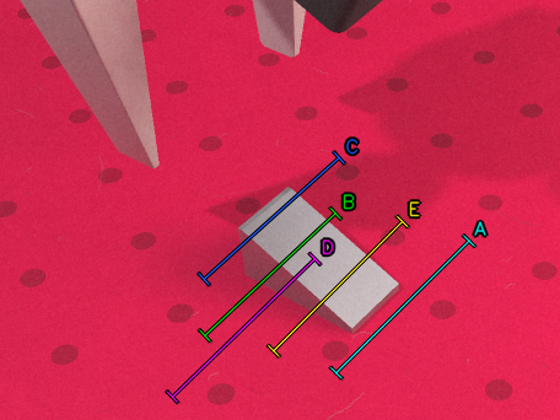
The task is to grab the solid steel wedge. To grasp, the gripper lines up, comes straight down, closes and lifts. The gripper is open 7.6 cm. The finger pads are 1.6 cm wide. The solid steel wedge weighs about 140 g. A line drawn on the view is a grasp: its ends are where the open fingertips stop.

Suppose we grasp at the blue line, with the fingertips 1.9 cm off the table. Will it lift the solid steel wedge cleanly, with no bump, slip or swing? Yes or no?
Yes
